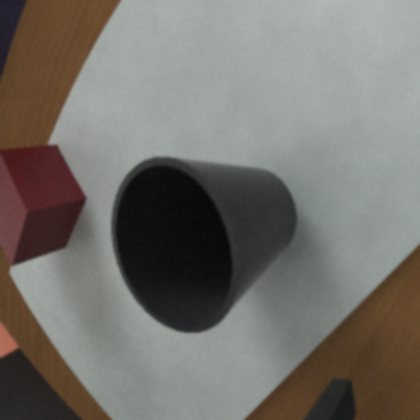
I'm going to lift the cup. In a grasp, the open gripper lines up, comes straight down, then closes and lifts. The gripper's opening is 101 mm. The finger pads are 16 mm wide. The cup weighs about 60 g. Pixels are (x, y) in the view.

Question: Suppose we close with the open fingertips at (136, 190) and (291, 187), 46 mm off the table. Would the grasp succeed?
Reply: Yes.
